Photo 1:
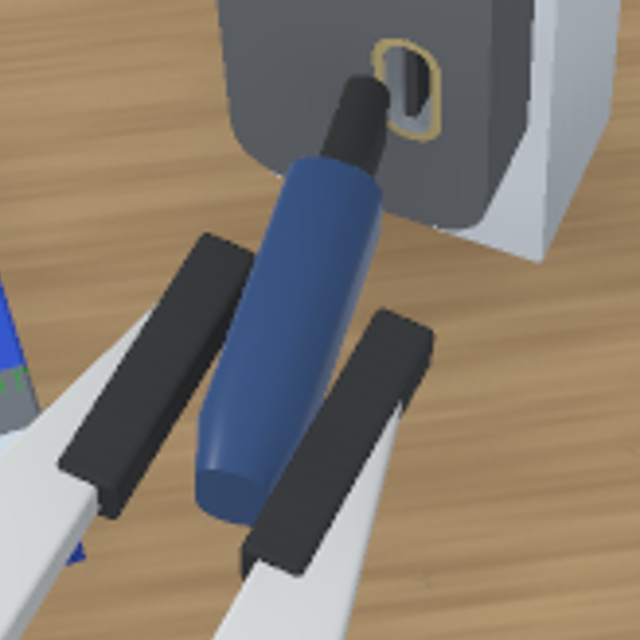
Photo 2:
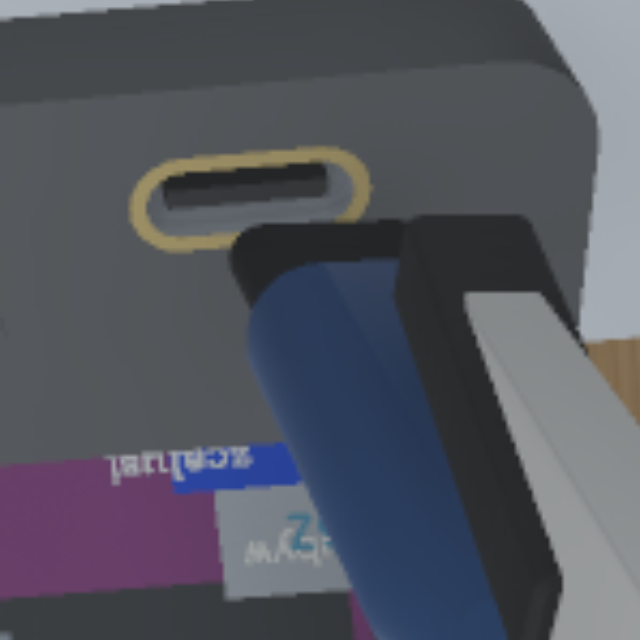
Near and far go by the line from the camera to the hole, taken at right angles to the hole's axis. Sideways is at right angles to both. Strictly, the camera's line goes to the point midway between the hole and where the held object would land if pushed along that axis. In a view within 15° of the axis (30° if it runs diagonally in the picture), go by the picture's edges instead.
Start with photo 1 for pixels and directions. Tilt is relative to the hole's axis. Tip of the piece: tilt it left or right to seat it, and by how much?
Right by 7°
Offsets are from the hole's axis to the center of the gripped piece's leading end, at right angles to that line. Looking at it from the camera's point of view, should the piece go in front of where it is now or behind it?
front
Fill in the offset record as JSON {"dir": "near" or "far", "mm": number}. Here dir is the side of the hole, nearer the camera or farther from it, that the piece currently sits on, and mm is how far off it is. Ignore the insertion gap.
{"dir": "far", "mm": 6.7}
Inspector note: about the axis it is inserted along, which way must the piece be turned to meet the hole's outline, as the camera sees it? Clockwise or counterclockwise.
counterclockwise
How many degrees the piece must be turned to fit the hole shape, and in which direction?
5° counterclockwise
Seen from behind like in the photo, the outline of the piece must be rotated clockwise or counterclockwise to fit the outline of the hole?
counterclockwise
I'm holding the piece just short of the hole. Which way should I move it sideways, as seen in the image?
Right.
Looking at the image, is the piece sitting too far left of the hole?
Yes
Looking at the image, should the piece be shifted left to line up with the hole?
No
